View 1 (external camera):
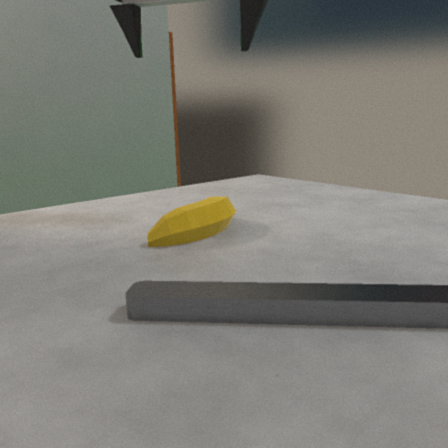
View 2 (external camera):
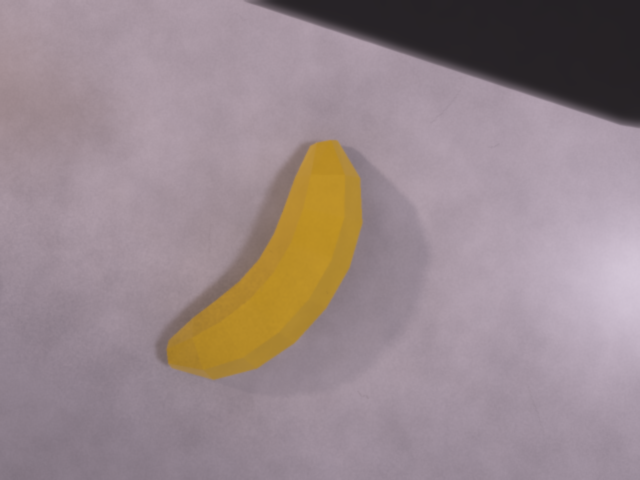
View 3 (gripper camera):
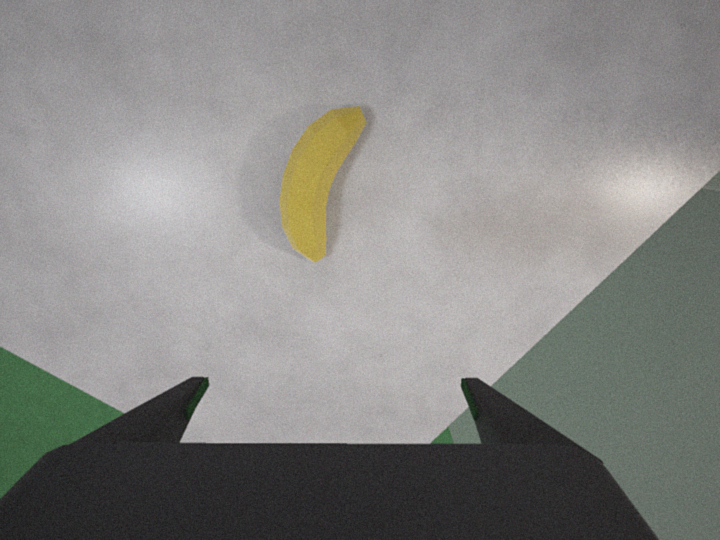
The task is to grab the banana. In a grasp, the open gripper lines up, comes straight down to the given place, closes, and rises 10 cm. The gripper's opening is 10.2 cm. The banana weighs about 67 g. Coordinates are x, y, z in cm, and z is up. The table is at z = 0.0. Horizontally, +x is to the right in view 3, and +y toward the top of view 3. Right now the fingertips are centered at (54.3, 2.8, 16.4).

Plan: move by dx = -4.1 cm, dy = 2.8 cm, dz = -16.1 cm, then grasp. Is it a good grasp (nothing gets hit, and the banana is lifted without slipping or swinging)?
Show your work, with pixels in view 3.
Open fingertips: (229, 224) and (360, 224)
Their height above the table: 0.4 cm
Way in: clear.
The fingers overlap it by 2.5 cm from their tips.
Width at the pads: 3.2 cm
Once gripped, the pads press on it about 10° from head-on.
Weight: about 67 g
Center of mass: (313, 184), 3.3 cm horizontally from the middle of where it's gripped
The pads can hold that.
Answer: Yes

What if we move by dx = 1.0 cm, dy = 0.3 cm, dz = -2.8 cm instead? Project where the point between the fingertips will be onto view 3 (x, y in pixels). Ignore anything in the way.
(360, 338)

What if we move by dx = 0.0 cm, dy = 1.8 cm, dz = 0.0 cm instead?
(333, 343)

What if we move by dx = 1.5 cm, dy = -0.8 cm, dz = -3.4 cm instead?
(368, 352)

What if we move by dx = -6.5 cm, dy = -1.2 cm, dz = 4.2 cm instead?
(117, 496)

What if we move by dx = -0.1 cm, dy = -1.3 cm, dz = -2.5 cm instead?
(337, 371)

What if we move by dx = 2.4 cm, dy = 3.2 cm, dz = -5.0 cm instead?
(388, 267)

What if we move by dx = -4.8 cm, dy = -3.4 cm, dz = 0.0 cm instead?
(226, 446)

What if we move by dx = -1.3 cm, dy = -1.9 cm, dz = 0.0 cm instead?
(306, 418)
